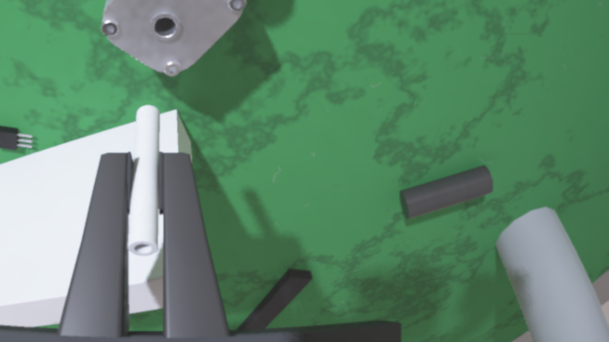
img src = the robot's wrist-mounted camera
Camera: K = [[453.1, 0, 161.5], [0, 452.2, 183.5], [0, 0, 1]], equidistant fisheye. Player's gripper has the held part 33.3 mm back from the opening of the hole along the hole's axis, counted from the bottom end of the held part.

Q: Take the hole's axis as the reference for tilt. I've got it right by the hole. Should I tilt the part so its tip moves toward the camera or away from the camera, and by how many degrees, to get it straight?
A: Tip away from the camera, 2°
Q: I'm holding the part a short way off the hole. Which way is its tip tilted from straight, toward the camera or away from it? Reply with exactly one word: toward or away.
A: toward
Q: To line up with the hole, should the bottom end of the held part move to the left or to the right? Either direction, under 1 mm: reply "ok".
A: right
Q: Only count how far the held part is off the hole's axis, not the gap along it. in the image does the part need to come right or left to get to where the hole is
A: right
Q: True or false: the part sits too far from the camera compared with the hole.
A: True
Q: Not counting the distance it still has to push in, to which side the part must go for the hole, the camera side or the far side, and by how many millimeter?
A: To the camera side, 13 mm.
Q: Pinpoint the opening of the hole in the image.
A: [165, 27]
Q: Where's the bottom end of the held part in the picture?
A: [148, 114]
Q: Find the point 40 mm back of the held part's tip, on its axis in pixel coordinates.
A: [144, 222]
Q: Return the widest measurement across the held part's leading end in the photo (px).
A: 23 px
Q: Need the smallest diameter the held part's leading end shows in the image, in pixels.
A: 18 px
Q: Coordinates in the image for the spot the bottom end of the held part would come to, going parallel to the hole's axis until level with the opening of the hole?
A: [150, 57]
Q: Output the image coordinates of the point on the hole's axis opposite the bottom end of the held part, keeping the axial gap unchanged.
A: [165, 80]
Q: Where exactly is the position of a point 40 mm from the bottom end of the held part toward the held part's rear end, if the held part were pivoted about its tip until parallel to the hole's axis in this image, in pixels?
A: [144, 217]
